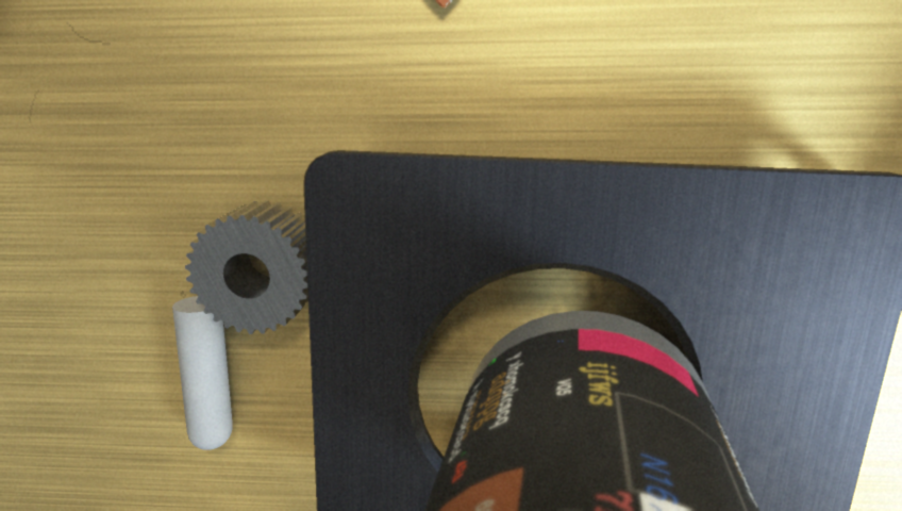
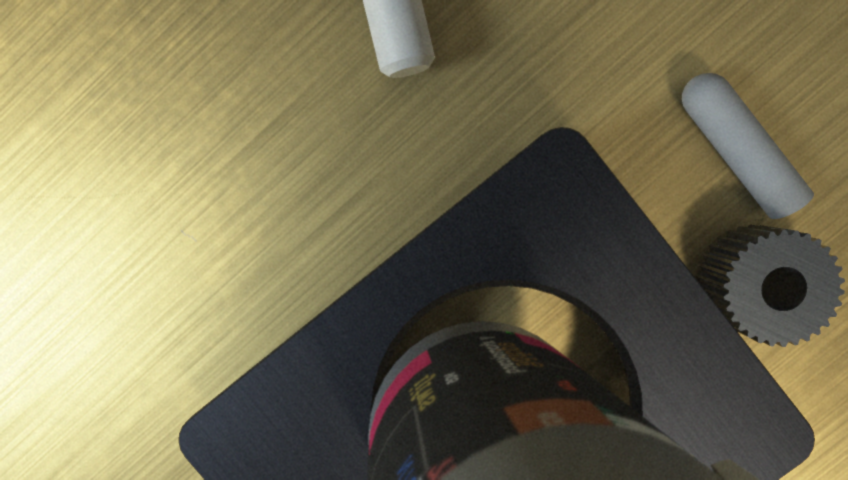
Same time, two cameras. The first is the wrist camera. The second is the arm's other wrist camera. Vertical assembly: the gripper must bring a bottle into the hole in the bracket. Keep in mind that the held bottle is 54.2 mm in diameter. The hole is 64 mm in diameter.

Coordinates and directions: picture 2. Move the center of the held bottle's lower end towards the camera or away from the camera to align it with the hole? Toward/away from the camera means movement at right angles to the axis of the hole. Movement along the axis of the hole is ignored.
Towards
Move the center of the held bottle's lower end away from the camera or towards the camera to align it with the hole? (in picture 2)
Towards
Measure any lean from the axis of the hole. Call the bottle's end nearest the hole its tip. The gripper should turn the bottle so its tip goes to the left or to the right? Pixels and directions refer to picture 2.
So the tip goes to the right.
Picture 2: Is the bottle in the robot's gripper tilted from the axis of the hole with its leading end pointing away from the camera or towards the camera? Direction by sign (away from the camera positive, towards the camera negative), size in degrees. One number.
+1
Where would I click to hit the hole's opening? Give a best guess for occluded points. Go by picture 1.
x=552, y=401
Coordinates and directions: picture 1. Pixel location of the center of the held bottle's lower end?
x=583, y=420
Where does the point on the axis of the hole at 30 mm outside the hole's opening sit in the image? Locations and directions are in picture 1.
x=567, y=487
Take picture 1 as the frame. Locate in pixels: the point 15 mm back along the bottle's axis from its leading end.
x=585, y=458
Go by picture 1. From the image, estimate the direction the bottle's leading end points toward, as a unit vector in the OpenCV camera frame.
[0.19, -0.24, 0.95]
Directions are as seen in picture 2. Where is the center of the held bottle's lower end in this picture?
x=479, y=429
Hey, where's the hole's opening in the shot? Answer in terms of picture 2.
x=505, y=413
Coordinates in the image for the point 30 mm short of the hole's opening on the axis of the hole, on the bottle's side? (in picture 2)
x=522, y=475
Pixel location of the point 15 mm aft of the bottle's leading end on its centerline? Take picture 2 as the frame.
x=492, y=455
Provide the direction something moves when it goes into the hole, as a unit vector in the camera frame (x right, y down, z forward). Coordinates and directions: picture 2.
[0.03, -0.09, 1.00]
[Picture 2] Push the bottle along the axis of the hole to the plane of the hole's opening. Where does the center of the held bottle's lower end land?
x=478, y=423
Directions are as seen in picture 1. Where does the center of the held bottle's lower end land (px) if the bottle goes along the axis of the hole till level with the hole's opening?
x=581, y=412
